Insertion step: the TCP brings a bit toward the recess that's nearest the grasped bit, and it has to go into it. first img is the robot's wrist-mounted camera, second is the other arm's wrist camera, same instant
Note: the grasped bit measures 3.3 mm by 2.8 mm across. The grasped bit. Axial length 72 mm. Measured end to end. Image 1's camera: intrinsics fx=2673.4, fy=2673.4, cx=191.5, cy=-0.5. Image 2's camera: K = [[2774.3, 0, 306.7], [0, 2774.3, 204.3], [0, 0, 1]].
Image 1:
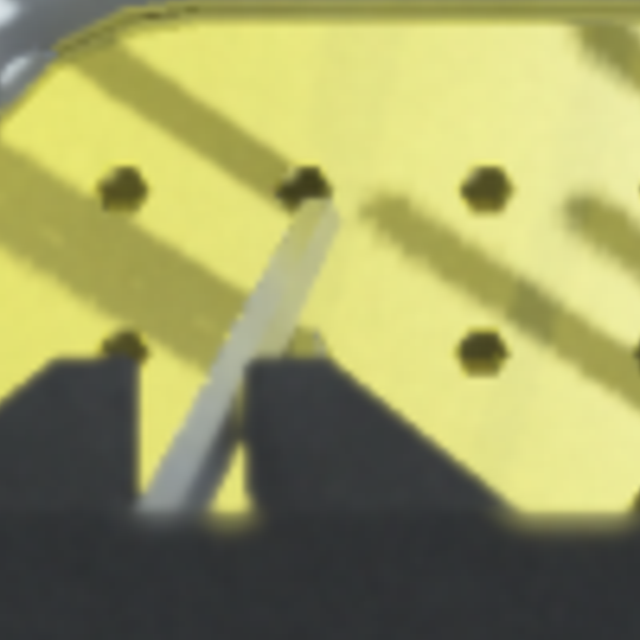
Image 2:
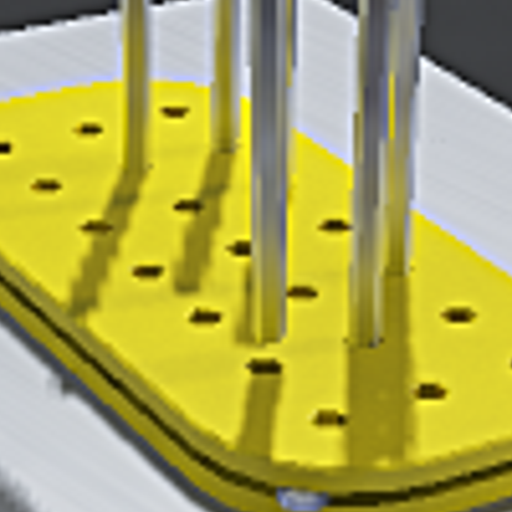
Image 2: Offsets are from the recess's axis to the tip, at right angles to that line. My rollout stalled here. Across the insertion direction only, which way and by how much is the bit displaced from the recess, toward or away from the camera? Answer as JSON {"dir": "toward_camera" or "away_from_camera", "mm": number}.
{"dir": "away_from_camera", "mm": 1}

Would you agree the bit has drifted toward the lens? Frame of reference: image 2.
No

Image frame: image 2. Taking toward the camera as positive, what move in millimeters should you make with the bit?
1 mm

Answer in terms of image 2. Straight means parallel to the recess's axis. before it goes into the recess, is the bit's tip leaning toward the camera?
no

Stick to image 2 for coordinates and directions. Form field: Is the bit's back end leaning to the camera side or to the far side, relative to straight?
The back end leans 11° to the camera side.

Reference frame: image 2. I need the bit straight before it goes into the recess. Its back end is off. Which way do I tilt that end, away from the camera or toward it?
Away from the camera.
